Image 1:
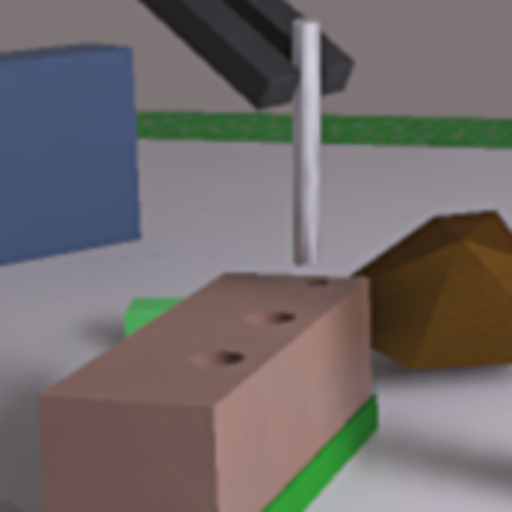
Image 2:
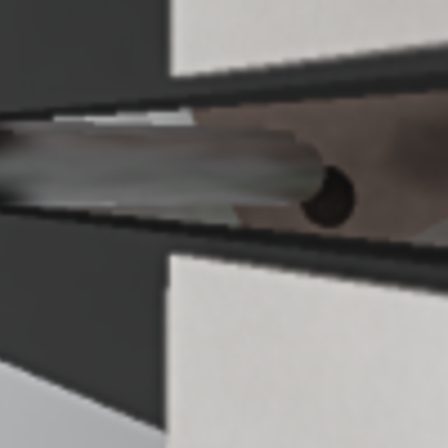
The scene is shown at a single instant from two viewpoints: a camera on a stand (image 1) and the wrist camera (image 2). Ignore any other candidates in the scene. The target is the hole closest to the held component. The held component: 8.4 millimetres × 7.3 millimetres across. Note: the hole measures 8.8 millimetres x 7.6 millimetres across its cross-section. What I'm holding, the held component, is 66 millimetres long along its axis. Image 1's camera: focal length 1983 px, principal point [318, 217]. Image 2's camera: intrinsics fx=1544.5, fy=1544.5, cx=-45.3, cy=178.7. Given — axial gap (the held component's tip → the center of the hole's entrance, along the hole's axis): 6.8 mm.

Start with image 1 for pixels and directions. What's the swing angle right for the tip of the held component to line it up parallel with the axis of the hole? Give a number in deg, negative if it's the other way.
+1.7

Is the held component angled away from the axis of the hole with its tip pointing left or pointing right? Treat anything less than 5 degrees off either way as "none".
none

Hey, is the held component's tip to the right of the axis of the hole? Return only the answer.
No

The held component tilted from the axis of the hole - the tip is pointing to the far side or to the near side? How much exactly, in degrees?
Far side, 5.3 degrees

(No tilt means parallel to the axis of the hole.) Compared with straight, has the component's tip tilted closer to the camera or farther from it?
Farther from the camera.

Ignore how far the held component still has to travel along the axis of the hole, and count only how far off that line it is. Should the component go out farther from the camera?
Yes

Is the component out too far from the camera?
No
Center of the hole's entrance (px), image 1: [315, 283]
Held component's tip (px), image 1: [305, 260]
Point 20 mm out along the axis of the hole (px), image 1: [313, 211]
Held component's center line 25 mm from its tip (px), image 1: [305, 171]
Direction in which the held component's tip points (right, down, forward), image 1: [0.00, 0.96, 0.29]
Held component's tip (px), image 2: [298, 171]
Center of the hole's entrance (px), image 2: [327, 197]
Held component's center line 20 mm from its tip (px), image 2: [186, 170]
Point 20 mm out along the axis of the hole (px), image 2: [234, 206]
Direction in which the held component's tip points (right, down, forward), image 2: [0.75, 0.00, 0.66]
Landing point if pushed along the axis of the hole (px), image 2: [327, 169]
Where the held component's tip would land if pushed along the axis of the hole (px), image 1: [306, 285]
